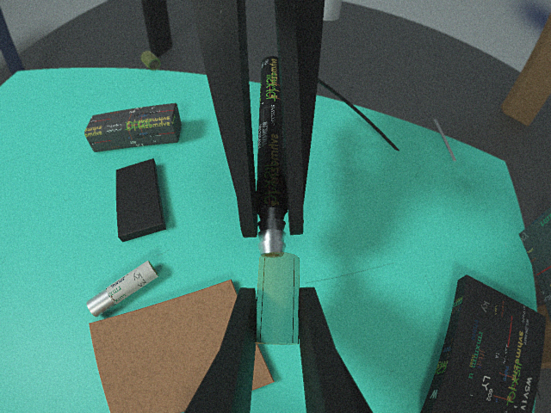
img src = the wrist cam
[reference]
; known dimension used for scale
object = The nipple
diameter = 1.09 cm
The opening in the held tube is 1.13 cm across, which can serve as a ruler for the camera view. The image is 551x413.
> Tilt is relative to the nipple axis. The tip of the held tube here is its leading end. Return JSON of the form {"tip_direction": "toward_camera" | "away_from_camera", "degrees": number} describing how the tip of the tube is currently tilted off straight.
{"tip_direction": "away_from_camera", "degrees": 7}

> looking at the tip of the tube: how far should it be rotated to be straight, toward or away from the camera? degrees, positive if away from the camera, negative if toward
-7°

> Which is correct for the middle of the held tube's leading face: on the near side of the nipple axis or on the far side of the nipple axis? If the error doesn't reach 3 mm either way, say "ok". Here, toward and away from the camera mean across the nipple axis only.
ok
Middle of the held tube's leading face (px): [279, 258]
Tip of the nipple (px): [271, 255]
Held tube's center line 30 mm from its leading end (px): [276, 339]
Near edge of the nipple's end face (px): [271, 252]
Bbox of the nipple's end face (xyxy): [260, 252, 283, 257]
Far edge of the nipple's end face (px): [272, 257]
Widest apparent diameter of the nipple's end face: 23 px
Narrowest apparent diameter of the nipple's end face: 6 px
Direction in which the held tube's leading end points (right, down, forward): [0.04, -0.85, 0.52]
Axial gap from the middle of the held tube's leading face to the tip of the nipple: 1.1 mm
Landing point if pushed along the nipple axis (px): [279, 256]
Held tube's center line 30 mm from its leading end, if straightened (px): [280, 339]
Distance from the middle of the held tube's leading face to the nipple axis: 3.1 mm
